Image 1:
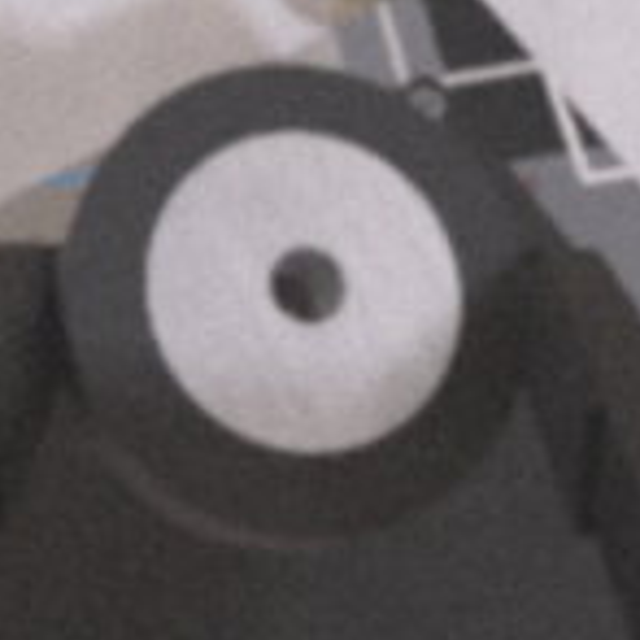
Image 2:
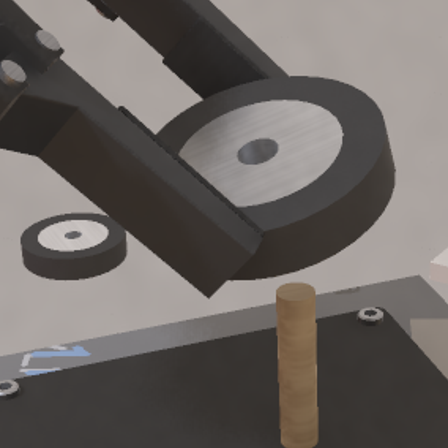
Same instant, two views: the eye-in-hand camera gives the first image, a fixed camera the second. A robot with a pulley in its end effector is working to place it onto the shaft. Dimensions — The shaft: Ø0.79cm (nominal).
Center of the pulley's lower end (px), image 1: (279, 311)
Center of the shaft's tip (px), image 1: (280, 343)
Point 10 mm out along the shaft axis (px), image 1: (280, 311)
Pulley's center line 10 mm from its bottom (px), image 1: (304, 288)
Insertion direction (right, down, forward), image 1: [-0.02, 0.54, 0.84]
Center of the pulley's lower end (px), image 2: (271, 198)
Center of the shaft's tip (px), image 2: (295, 291)
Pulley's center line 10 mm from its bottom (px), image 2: (259, 157)
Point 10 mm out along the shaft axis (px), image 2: (294, 246)
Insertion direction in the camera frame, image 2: [0.05, 0.87, 0.48]
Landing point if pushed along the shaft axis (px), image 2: (274, 289)
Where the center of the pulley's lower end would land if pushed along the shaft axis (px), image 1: (280, 377)
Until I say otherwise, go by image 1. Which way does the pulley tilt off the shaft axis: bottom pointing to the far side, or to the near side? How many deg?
Far side, 9 degrees
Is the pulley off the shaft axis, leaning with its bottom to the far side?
Yes
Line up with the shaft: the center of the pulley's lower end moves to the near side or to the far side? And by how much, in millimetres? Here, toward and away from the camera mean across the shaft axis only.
Far side, 4.2 mm
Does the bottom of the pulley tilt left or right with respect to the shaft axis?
Left
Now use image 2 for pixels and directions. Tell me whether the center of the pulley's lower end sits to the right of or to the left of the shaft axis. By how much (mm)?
Left, 4.1 mm
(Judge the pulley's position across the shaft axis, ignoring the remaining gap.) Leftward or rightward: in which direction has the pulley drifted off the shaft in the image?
Leftward
